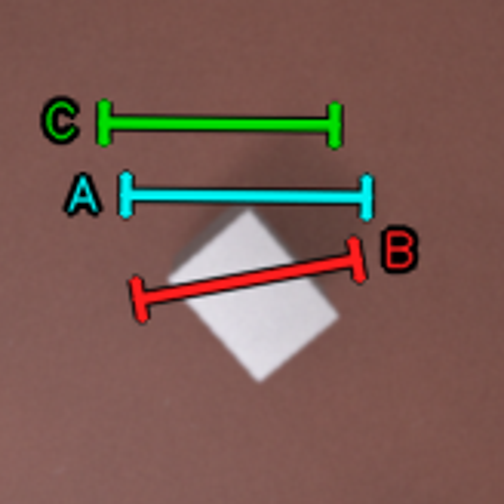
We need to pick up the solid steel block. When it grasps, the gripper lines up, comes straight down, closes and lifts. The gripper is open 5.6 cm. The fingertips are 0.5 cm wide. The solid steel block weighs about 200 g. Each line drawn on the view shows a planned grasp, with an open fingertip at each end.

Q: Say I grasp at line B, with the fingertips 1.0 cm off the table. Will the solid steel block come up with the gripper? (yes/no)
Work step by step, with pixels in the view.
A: Open fingertips: (139, 299) and (356, 259)
Way in: clear.
The fingers overlap it by 2.2 cm from their tips.
Width at the pads: 3.1 cm
Once gripped, the pads press on it about 15° from head-on.
Weight: about 200 g
Center of mass: (251, 284), 0.1 cm horizontally from the middle of where it's gripped
The pads can hold that.
Answer: yes
